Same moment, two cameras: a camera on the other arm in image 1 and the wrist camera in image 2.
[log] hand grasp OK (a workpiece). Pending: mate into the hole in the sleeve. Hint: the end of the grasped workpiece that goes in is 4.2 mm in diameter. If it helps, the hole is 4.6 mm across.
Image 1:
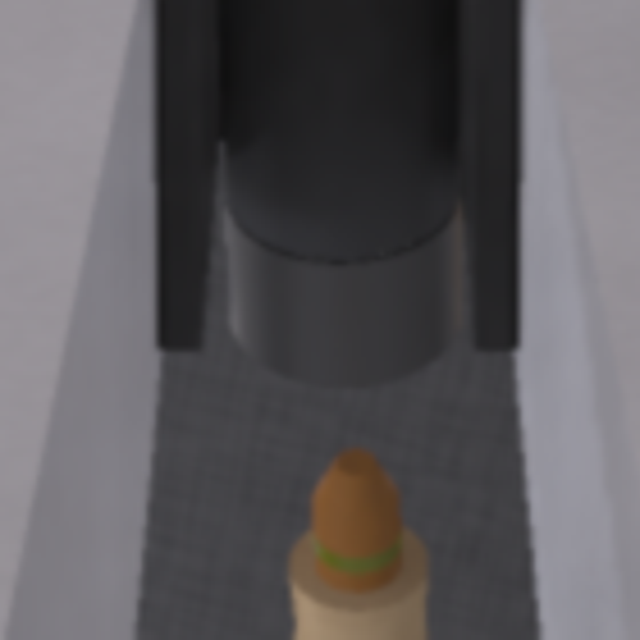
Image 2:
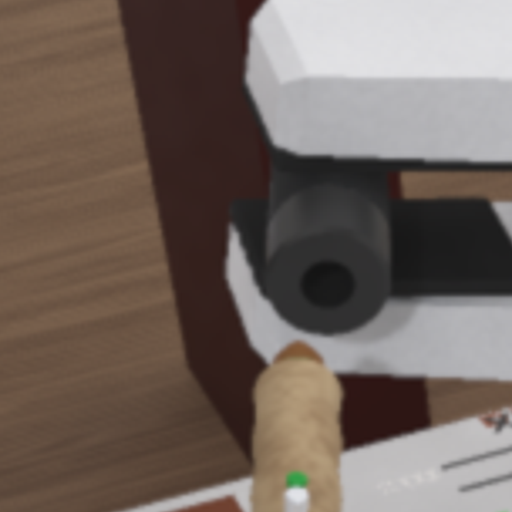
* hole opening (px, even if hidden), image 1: (346, 319)
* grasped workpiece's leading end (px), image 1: (355, 461)
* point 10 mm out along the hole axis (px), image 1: (351, 492)
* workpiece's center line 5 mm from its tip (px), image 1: (358, 545)
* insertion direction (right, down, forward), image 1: [-0.02, -0.90, -0.43]
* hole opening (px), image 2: (327, 284)
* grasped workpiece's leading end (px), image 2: (298, 350)
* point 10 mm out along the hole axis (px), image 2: (326, 351)
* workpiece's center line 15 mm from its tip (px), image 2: (296, 463)
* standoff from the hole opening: 1.0 cm
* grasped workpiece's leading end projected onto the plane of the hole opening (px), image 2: (300, 284)
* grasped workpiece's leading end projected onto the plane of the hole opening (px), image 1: (350, 289)
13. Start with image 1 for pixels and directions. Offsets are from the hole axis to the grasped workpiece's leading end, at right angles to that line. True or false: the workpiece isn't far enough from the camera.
False
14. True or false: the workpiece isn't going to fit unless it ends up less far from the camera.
True
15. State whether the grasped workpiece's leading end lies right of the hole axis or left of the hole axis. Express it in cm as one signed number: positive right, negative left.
0.0
